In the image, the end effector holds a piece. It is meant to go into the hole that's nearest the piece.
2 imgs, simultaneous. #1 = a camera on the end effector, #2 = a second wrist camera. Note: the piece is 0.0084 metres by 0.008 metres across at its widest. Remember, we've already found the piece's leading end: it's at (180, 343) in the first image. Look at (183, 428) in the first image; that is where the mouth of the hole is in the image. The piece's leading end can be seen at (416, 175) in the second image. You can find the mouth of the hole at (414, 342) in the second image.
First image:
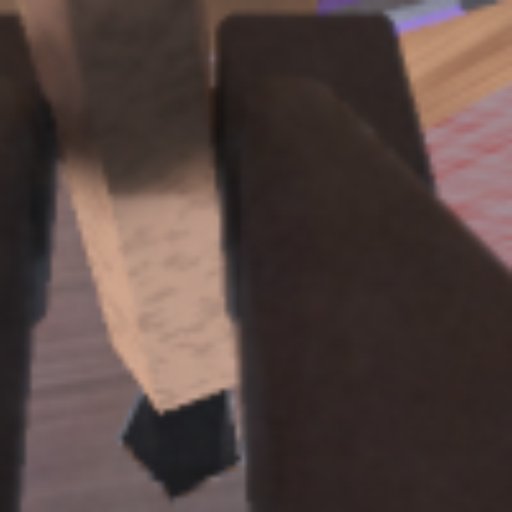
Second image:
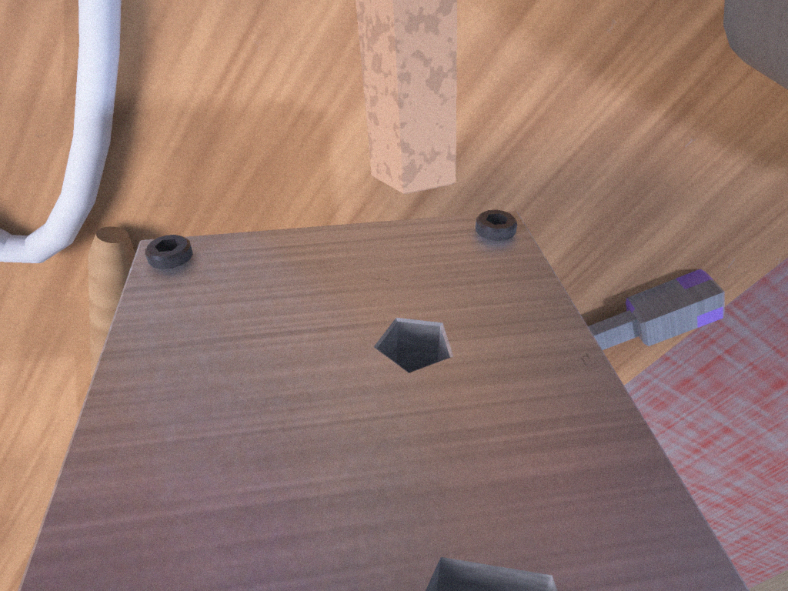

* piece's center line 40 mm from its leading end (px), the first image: (135, 94)
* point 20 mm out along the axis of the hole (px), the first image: (186, 362)
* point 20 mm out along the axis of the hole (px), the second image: (420, 199)
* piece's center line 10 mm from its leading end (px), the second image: (412, 69)
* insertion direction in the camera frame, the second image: [0.00, 0.77, 0.64]
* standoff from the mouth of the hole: 22.4 mm
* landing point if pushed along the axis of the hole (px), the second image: (411, 339)
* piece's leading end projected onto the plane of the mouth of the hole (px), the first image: (178, 420)
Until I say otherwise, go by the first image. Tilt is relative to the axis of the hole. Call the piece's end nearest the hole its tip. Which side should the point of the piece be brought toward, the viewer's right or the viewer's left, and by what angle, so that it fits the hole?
The viewer's left, 4°
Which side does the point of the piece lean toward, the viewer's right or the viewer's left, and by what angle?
The viewer's right, 4°
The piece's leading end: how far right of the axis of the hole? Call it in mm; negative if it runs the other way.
-0.4
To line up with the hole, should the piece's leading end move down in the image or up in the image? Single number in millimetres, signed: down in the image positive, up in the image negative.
0.6
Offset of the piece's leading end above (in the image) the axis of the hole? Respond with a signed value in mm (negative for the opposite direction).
0.6
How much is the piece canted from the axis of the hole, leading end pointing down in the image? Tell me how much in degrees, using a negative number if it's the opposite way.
2
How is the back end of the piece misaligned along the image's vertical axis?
Tilted up
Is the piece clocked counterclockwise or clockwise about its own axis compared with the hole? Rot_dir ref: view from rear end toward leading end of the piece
clockwise
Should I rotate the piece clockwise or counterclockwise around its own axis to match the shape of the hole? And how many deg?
counterclockwise, 8°
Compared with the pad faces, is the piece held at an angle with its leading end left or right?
right
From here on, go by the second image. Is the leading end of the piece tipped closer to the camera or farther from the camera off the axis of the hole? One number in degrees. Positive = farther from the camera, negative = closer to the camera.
-2
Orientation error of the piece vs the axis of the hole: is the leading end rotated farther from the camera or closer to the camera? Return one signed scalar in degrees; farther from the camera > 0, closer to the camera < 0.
-2
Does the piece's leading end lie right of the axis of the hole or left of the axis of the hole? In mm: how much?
left, 0.4 mm
